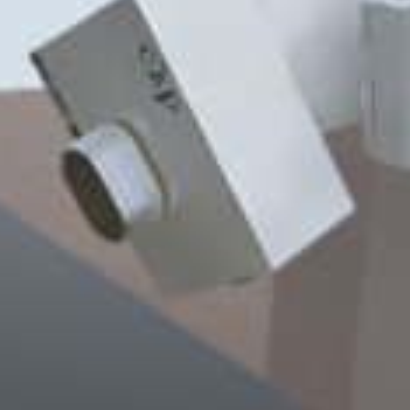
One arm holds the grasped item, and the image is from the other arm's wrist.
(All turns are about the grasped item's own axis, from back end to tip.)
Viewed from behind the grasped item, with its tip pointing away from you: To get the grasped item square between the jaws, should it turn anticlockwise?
Yes

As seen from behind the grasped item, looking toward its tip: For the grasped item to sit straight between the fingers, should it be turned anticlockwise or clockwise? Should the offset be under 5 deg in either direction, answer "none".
Anticlockwise

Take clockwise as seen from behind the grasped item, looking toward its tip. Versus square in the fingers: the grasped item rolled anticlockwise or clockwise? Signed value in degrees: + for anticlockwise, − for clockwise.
-29.9

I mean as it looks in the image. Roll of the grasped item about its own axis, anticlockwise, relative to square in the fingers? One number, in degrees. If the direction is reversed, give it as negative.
29.9
